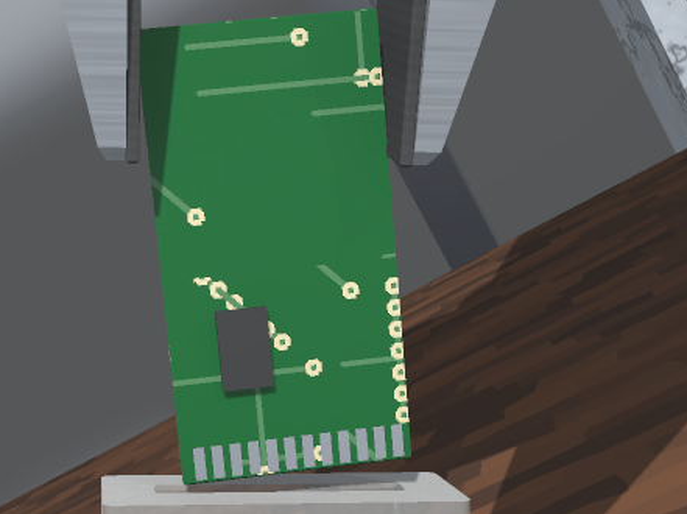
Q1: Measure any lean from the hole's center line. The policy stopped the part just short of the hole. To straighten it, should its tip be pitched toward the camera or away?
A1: Its tip should be pitched toward the camera.
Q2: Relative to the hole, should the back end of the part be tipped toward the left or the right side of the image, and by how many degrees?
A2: Toward the right side, 6 degrees
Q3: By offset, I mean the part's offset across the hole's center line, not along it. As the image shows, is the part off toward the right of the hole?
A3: Yes
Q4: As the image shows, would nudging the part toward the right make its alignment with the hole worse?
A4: Yes
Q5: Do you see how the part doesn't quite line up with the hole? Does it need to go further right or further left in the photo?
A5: It needs to go further left.
